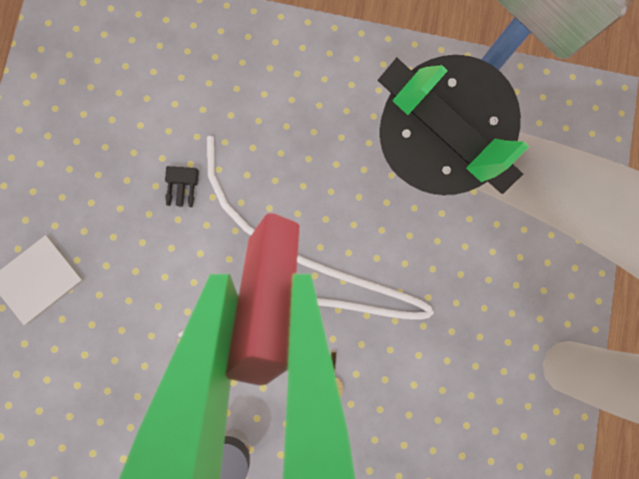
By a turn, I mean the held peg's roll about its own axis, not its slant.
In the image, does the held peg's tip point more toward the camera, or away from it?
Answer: Away

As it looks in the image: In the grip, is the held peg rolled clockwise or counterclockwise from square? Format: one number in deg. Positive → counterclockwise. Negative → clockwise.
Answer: -30.6

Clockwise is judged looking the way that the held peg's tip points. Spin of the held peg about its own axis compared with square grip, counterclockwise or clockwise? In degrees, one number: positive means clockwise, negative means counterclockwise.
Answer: +30.6

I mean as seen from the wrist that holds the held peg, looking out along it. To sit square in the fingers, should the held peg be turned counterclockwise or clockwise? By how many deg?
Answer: 30.6° counterclockwise
